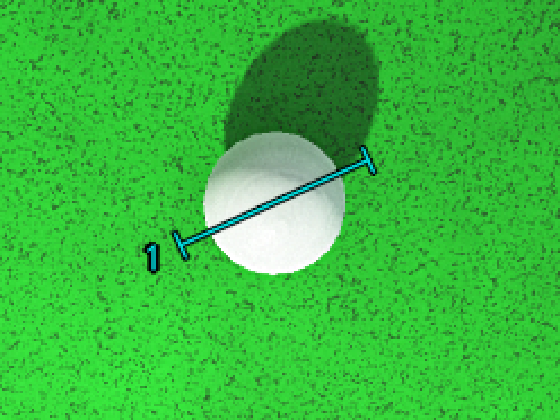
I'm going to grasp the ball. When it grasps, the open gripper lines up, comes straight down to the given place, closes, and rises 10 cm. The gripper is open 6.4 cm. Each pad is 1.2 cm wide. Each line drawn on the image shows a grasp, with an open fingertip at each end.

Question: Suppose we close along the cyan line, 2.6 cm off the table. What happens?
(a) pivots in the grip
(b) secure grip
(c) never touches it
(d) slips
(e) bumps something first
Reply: b
